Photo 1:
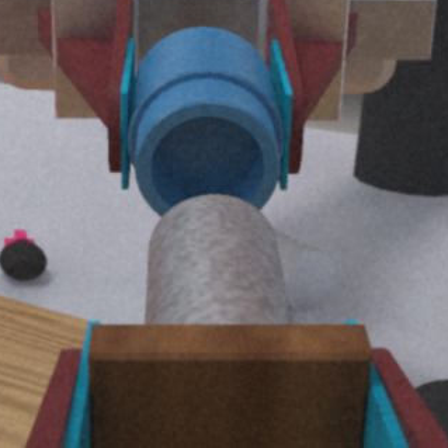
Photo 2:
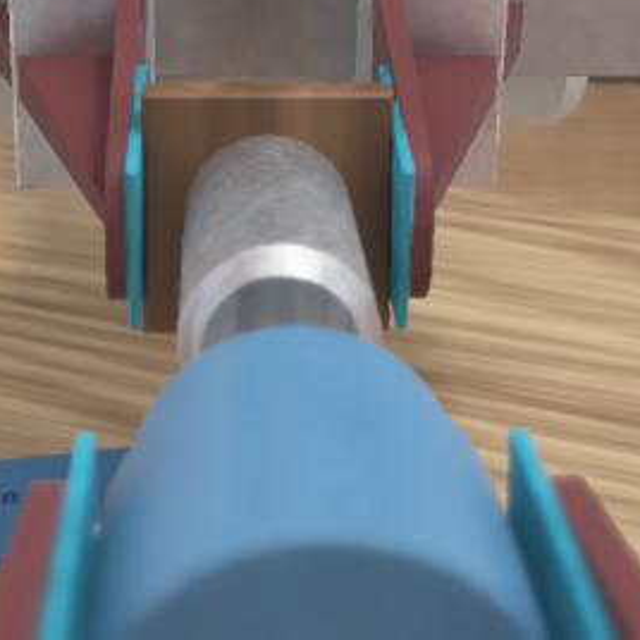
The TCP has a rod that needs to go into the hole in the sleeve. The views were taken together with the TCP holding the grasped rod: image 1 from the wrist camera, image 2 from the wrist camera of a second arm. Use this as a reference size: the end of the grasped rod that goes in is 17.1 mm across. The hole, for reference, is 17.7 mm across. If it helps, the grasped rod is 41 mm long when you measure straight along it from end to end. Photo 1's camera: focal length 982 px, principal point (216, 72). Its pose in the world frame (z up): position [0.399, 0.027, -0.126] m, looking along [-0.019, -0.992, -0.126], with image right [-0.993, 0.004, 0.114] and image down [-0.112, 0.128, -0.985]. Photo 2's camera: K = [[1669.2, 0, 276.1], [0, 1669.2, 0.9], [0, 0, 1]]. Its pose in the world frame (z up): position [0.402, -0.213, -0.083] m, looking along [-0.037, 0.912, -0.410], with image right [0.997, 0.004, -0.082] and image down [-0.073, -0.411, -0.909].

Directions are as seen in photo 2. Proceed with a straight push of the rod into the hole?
Yes. It's lined up and straight, so push it straight in.
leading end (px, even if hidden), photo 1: (212, 244)
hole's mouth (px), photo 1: (207, 168)
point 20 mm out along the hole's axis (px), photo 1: (211, 235)
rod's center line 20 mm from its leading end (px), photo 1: (218, 334)
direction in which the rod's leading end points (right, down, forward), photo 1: [-0.04, -0.36, 0.93]
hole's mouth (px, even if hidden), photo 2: (294, 479)
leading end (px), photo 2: (281, 351)
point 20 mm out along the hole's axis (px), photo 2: (282, 364)
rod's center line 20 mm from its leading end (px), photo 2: (272, 268)
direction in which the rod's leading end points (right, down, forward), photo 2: [0.04, 0.19, -0.98]
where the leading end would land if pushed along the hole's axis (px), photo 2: (293, 479)
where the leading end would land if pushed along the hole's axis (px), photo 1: (207, 168)
